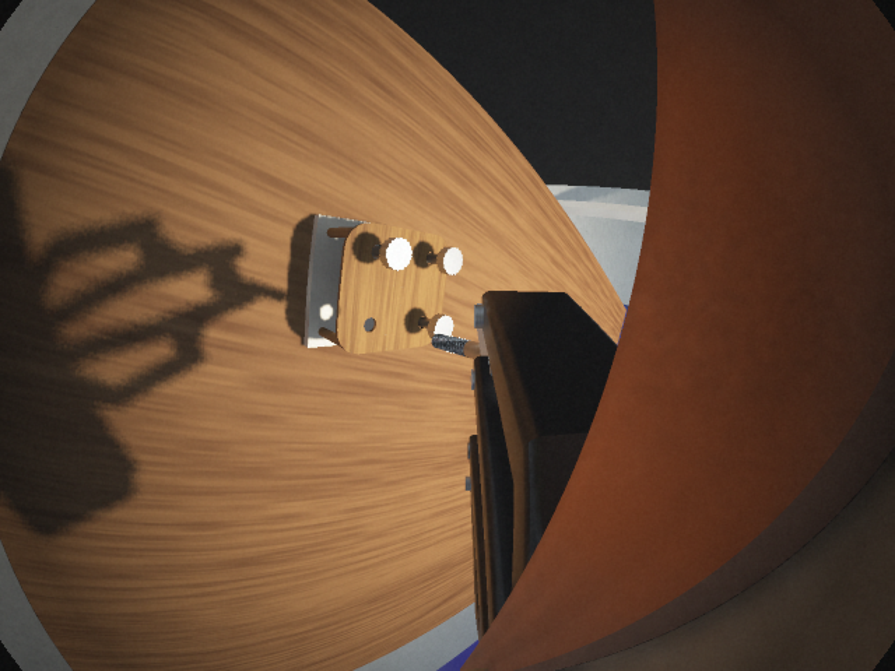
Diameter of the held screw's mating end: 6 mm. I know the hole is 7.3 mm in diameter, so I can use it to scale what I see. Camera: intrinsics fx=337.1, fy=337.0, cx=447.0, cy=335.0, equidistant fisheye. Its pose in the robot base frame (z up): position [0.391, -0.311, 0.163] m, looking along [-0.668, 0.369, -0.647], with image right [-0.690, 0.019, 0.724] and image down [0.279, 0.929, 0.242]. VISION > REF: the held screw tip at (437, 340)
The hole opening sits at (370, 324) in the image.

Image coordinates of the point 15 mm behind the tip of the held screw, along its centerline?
(459, 346)
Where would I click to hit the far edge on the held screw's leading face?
(443, 342)
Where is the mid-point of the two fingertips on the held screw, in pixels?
(496, 340)
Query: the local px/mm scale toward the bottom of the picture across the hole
2.1
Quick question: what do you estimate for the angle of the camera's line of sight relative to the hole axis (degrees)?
37
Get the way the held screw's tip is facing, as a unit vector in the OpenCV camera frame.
[-0.53, -0.12, 0.84]
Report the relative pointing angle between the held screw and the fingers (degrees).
38
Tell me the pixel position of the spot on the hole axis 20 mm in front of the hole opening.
(395, 334)
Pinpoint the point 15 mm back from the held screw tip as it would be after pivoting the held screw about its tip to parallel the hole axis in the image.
(466, 351)
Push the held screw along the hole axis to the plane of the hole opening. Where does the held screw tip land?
(372, 317)
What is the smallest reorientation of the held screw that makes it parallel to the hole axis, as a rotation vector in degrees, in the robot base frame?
[-11, -13, 0]
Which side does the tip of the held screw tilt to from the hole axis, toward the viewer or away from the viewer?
Away
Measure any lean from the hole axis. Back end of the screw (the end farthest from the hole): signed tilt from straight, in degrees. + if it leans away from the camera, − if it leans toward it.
-17°
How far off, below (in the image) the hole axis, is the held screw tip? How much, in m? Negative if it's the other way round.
-0.0039
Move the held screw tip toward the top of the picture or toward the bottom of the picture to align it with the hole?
Down
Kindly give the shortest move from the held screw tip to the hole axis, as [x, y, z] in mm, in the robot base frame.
[1.7, 3.5, 0.0]
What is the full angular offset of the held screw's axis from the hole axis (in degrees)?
17
